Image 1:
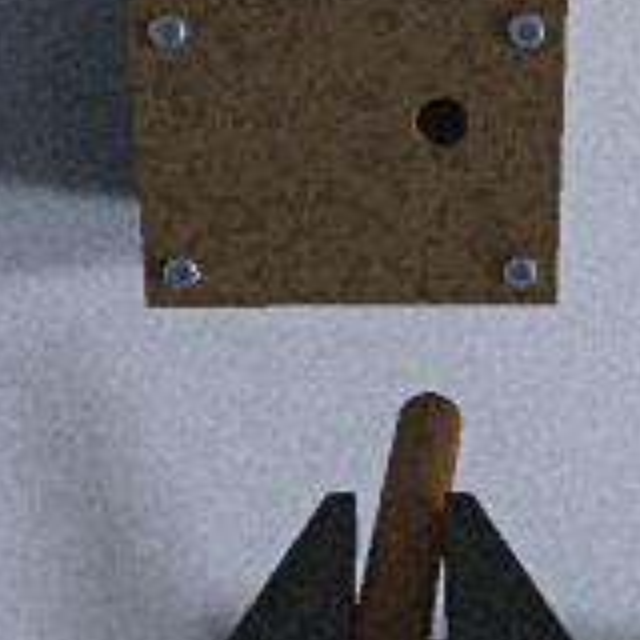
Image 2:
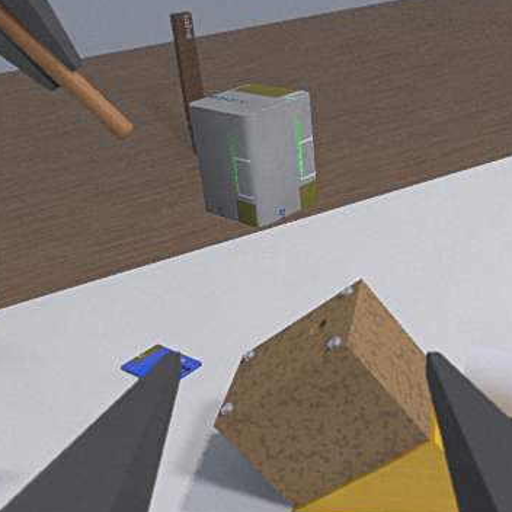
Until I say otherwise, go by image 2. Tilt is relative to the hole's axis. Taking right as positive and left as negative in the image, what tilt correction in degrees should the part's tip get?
-4.9°

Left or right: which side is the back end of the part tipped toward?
Left

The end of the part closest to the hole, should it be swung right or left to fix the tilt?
It should be swung left.

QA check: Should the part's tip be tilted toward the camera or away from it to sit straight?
The tip should be tilted 1.7° away from the camera.

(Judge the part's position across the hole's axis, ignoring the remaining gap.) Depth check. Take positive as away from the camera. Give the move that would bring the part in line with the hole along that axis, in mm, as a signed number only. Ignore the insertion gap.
+3.4

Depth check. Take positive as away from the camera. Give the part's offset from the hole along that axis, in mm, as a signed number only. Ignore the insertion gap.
-3.4

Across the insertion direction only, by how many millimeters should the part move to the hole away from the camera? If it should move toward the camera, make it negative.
+3.4 mm

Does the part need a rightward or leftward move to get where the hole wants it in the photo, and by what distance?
Rightward, 4.7 mm

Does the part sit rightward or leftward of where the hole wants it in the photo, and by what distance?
Leftward, 4.7 mm

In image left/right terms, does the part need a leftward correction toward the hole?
No
